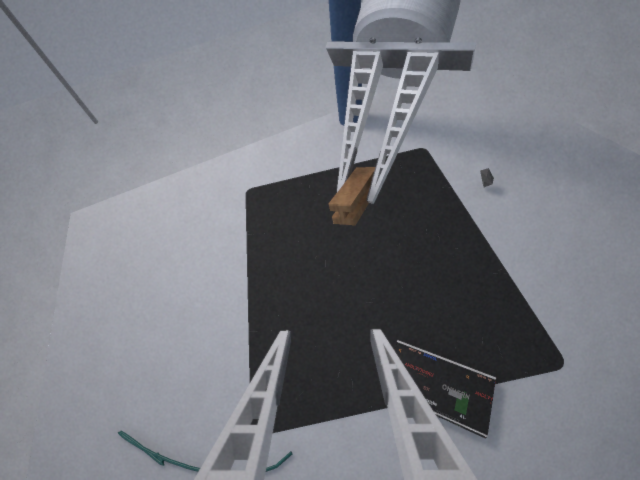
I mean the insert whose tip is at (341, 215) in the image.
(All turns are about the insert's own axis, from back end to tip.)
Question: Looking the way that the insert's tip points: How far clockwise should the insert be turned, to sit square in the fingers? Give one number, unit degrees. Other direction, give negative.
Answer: -11
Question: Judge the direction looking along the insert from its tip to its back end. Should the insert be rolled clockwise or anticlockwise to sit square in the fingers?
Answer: clockwise
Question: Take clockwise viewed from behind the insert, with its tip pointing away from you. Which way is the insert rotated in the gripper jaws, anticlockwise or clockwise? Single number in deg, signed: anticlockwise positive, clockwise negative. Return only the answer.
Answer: -11
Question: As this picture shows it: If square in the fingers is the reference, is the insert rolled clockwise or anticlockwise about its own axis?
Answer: anticlockwise
